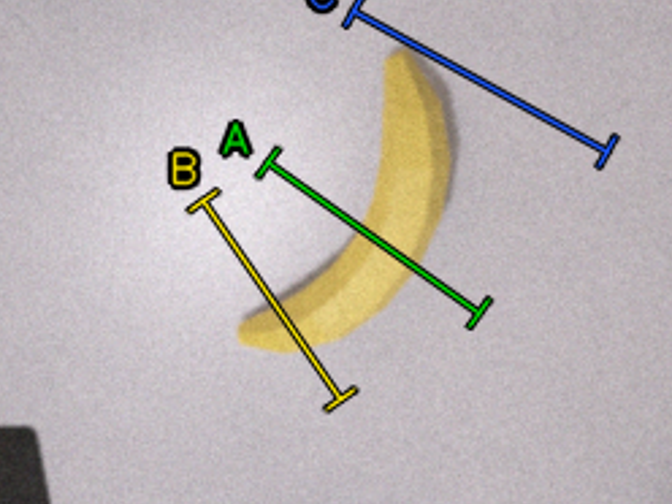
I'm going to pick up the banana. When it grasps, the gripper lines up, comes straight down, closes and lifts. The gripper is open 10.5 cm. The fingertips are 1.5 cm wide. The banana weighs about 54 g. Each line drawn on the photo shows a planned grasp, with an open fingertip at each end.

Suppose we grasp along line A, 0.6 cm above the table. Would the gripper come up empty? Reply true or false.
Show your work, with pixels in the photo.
Open fingertips: (268, 162) and (479, 313)
Way in: clear.
The fingers overlap it by 1.8 cm from their tips.
Width at the pads: 2.9 cm
Once gripped, the pads press on it about 5° from head-on.
Weight: about 54 g
Center of mass: (370, 240), 0.8 cm horizontally from the middle of where it's gripped
The pads can hold that.
Answer: false
